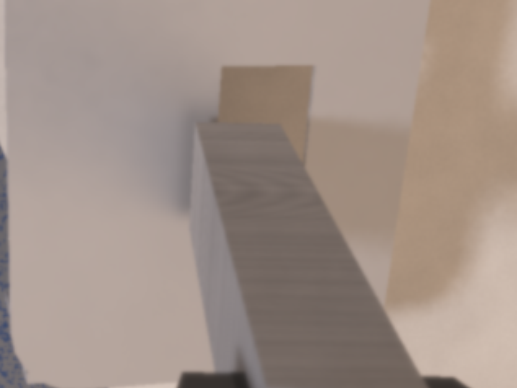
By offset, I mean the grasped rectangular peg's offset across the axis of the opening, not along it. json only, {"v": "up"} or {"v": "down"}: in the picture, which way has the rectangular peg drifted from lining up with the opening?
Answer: {"v": "down"}
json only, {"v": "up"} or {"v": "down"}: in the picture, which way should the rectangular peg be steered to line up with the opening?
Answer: {"v": "up"}
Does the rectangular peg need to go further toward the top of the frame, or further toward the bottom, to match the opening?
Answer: Further toward the top
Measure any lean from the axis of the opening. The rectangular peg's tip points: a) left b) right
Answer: b
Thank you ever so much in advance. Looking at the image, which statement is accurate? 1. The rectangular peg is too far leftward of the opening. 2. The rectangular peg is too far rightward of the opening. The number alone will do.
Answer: 1
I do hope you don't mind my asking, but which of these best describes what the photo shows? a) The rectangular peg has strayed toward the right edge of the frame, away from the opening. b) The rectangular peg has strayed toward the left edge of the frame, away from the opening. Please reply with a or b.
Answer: b
